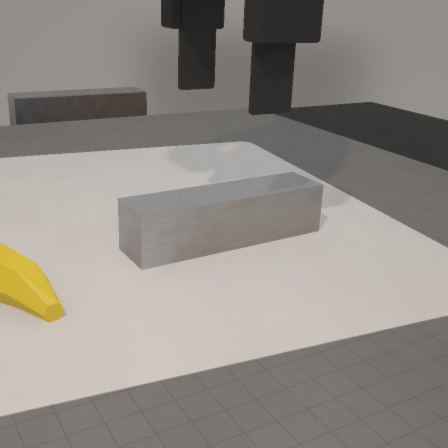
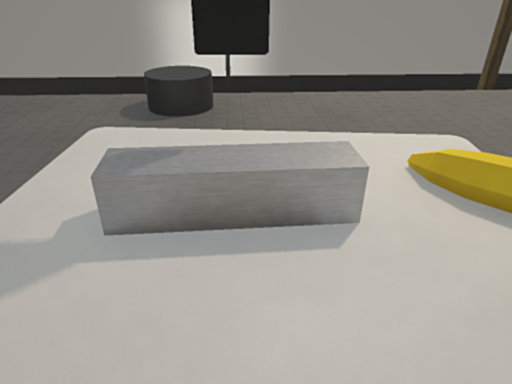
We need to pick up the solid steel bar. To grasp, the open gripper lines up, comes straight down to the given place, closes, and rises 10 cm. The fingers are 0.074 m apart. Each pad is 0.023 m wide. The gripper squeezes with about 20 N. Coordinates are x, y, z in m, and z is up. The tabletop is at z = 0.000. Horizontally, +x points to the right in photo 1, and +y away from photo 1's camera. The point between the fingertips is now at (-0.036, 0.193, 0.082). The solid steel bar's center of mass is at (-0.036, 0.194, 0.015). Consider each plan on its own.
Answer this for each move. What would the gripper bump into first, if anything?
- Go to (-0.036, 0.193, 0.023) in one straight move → Nothing
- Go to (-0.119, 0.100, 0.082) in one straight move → Nothing
